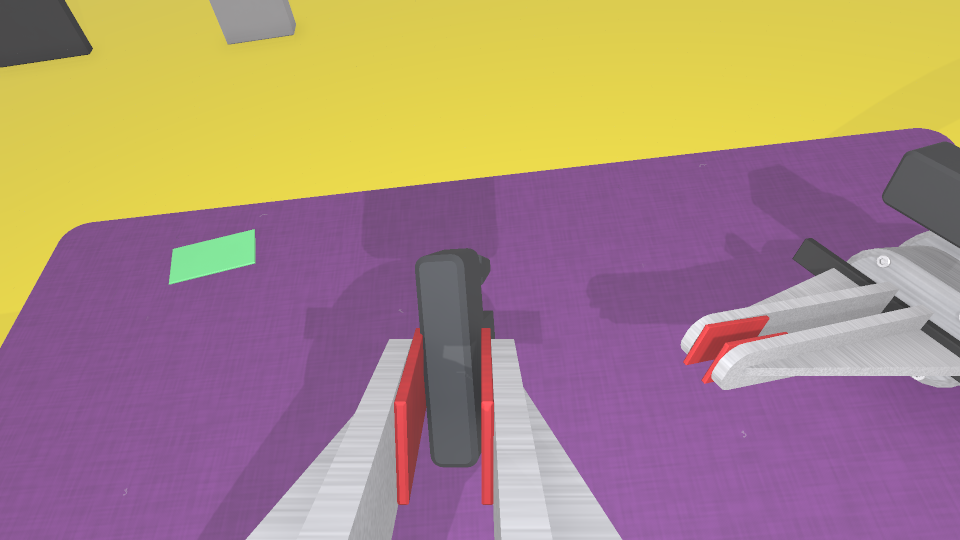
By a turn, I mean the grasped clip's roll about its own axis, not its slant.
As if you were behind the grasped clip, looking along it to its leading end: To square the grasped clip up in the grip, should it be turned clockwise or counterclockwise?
clockwise
